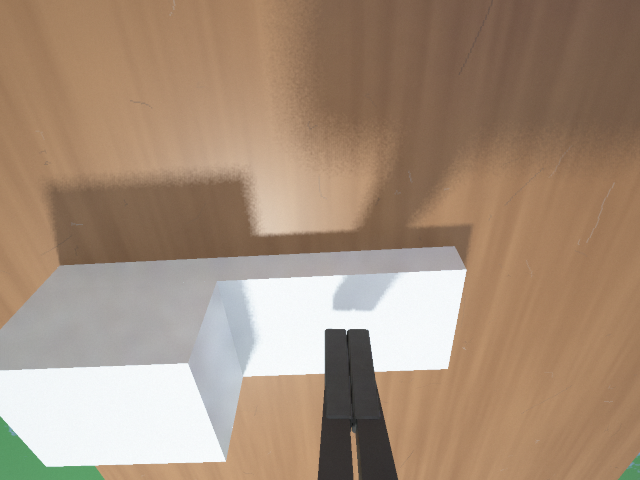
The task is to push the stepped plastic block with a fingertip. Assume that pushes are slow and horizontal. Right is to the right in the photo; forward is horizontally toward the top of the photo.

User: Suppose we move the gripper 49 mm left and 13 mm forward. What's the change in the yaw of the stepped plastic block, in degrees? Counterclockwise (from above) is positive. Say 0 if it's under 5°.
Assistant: 11

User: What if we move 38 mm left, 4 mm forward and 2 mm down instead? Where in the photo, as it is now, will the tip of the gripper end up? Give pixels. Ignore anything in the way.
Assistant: (232, 323)

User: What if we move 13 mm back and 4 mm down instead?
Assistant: (344, 352)

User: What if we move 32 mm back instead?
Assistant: (343, 395)

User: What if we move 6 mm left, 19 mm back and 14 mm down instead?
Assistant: (325, 342)

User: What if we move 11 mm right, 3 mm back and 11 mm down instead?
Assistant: (375, 319)
